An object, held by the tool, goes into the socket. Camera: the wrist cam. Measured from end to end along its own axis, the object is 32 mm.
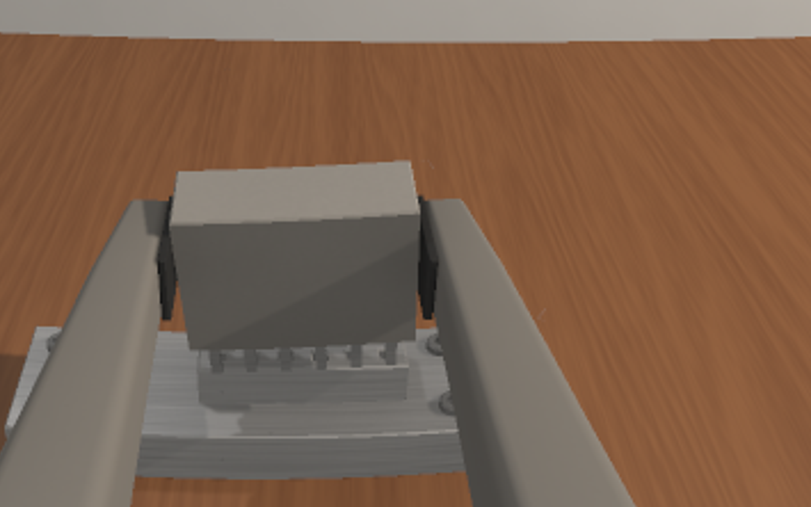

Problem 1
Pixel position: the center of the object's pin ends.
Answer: [303, 354]
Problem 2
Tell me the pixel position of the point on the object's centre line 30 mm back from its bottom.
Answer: [294, 202]
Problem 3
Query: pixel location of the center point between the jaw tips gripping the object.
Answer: [296, 226]
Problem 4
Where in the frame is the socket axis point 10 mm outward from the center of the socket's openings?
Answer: [302, 294]
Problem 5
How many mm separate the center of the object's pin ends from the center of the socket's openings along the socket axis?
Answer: 2.2 mm
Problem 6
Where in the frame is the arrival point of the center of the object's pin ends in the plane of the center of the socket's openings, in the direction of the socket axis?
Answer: [303, 364]
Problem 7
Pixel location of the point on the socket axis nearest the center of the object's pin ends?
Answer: [302, 334]
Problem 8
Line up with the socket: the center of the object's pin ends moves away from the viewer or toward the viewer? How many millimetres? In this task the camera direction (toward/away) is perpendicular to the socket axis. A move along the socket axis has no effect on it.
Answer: Away, 4.8 mm
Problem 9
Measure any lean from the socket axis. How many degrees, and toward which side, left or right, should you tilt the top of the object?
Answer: 3 degrees, right
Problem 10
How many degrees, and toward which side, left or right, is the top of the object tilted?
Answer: 3 degrees, left
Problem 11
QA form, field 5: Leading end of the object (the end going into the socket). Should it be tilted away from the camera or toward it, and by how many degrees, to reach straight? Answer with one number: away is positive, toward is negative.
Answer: -7°
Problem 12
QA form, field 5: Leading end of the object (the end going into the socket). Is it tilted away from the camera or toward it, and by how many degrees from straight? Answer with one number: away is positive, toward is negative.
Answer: 7°
